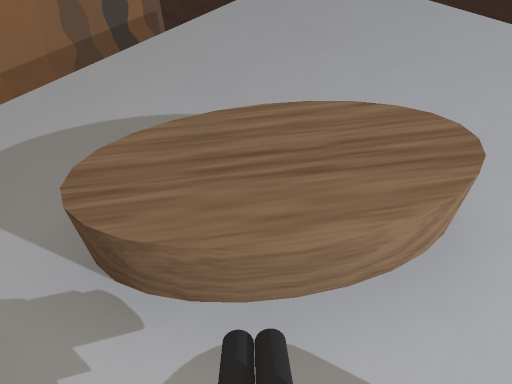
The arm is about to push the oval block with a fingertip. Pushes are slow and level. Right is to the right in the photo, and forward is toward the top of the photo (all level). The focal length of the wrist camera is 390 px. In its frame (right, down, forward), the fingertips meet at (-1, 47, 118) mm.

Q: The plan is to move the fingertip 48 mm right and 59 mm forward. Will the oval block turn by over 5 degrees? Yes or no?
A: Yes

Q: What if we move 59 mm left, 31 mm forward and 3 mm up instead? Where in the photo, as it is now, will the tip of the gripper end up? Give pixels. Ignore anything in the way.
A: (87, 254)
